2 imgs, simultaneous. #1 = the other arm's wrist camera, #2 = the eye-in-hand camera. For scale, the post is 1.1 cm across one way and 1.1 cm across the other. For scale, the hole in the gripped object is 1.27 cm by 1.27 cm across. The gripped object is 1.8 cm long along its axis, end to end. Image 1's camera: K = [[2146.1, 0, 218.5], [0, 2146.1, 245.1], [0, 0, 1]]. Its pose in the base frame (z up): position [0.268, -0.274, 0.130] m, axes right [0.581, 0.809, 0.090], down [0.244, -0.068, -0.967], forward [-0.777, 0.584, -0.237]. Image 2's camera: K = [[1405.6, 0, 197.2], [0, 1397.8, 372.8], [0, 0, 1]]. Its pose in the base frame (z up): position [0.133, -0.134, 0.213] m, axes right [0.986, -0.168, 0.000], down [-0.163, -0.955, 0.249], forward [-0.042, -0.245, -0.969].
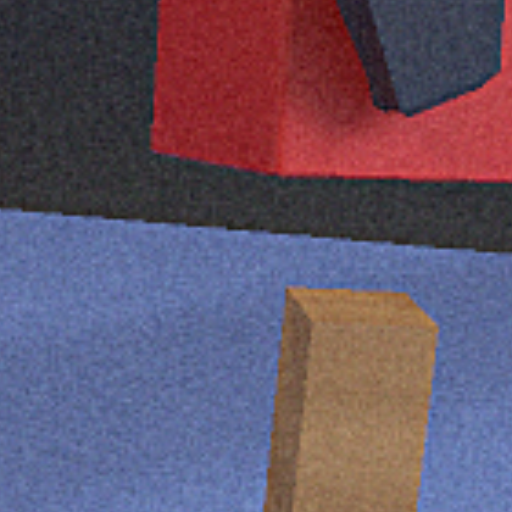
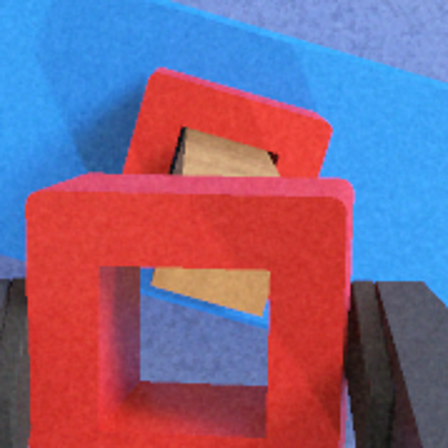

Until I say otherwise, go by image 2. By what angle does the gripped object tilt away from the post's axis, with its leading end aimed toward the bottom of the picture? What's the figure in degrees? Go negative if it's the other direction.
+2

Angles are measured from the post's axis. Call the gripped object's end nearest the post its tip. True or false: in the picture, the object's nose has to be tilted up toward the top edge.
True

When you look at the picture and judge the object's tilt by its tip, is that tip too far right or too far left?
The tip is too far right.

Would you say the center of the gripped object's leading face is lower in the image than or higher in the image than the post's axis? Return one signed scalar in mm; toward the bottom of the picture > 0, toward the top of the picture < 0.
+3.8

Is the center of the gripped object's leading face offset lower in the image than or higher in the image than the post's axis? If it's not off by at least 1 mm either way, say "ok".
lower

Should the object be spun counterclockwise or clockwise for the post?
Clockwise
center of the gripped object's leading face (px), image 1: (330, 167)
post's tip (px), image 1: (360, 306)
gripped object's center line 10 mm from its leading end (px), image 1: (338, 49)
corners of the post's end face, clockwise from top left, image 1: (286, 287), (405, 292), (438, 327), (312, 322)
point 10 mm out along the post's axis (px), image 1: (372, 194)
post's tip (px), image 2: (222, 246)
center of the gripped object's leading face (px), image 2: (212, 312)
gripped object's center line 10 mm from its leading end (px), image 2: (196, 333)
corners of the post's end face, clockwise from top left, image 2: (182, 174), (295, 207), (261, 317), (150, 285)
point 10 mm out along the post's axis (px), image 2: (224, 265)
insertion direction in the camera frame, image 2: [0.00, -0.25, 0.97]
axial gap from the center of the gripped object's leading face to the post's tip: 12.2 mm
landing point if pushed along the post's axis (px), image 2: (210, 286)
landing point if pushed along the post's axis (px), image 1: (316, 304)

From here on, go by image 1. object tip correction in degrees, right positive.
-2

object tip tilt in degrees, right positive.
2
